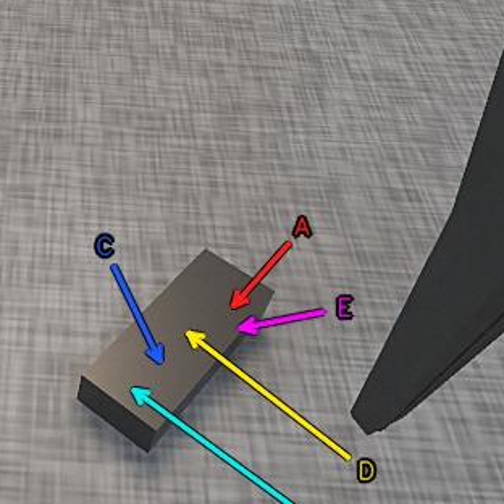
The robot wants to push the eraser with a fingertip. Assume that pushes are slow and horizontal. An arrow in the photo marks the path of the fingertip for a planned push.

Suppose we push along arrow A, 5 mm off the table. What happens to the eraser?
It slides along with almost no turn.
